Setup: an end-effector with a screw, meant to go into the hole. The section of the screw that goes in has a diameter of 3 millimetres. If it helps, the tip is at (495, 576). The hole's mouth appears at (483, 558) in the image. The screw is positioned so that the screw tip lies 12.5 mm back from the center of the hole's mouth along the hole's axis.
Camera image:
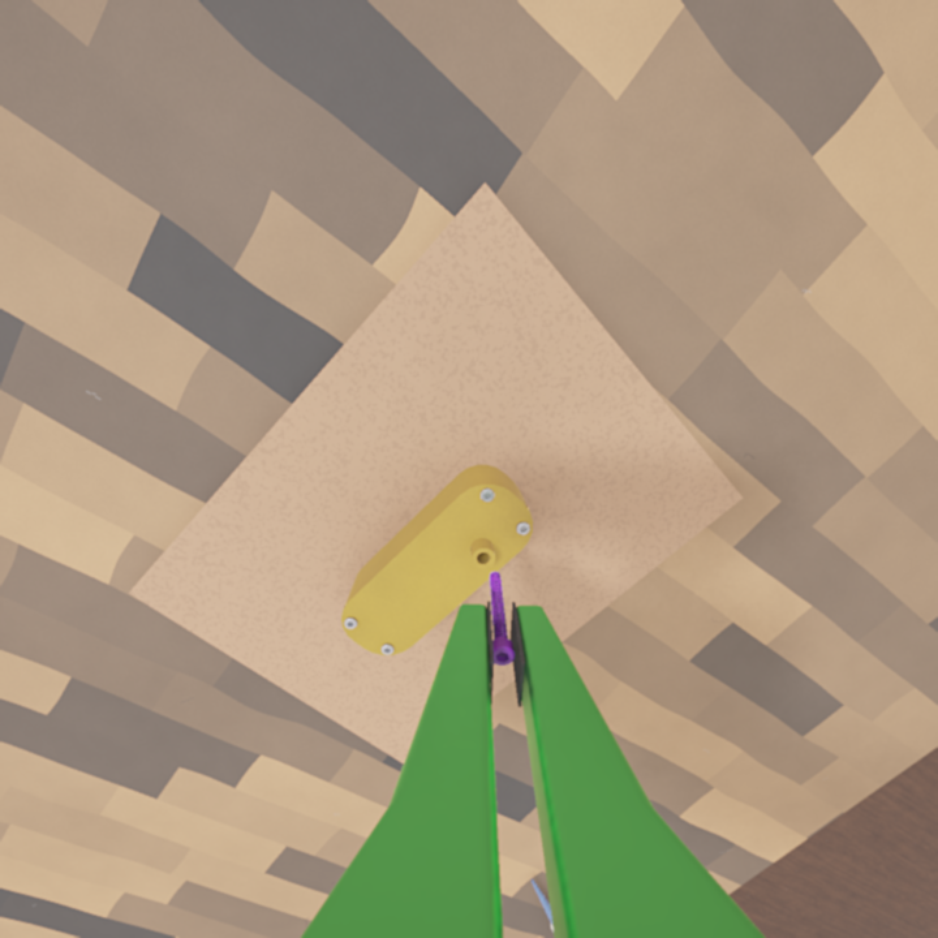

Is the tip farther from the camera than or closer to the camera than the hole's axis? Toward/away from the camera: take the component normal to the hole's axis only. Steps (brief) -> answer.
Tip at (495, 576), hole at (483, 558)
Gap along the axis ≈ 12.5 mm
Pushed straight in, it lands at (490, 551)
Its miss has a component of 6.4 px closer to the camera
Scale that way ≈ 3.03 px/mm
Offset = 6.4 / 3.03 = 2.1 mm
Answer: Closer

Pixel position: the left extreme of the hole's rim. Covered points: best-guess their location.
(476, 559)

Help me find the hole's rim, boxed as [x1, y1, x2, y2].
[476, 552, 490, 564]

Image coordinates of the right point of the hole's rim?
(490, 557)

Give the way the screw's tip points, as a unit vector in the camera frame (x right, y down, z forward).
[0.01, -0.31, 0.95]

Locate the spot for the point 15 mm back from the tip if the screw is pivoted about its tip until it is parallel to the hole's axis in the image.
(502, 615)
